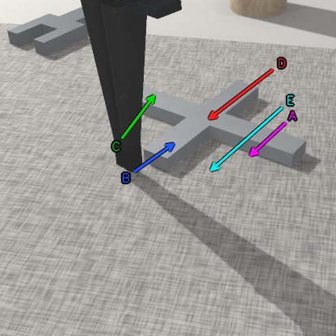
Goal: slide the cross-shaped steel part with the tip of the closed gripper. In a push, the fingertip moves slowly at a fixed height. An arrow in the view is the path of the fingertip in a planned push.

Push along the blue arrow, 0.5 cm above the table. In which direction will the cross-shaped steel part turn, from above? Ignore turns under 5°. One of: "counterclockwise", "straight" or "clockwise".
straight
